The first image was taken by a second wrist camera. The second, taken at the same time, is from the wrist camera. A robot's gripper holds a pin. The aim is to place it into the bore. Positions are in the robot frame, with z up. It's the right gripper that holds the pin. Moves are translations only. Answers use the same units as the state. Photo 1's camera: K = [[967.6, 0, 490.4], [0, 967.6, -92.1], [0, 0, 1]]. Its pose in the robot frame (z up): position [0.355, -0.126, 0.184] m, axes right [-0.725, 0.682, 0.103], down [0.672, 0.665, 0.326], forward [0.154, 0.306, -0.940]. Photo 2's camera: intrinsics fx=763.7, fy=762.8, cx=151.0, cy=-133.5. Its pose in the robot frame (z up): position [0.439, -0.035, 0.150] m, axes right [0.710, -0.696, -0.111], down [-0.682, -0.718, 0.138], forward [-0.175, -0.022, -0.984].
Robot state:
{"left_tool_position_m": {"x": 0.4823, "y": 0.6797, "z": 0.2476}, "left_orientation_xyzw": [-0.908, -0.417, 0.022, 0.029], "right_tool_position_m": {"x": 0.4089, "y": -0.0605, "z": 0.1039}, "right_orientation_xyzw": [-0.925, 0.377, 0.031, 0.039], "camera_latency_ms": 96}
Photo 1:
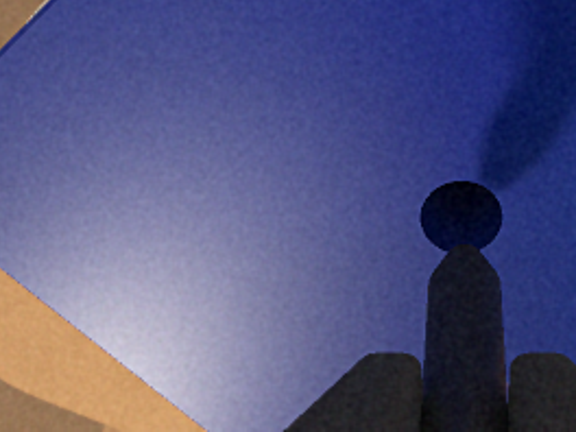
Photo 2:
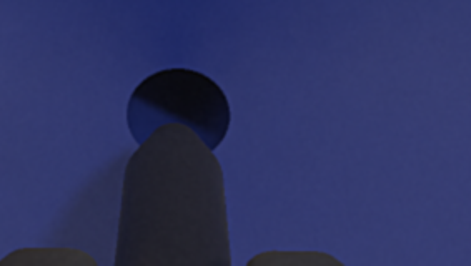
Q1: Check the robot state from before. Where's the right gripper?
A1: {"x": 0.4089, "y": -0.0605, "z": 0.1039}
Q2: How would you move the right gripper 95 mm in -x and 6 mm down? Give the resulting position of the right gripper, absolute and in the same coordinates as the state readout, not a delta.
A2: {"x": 0.3139, "y": -0.0605, "z": 0.0979}
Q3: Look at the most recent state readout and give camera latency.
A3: 96 ms
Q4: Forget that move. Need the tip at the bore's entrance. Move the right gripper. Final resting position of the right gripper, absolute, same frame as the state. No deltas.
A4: {"x": 0.4082, "y": -0.0609, "z": 0.0957}
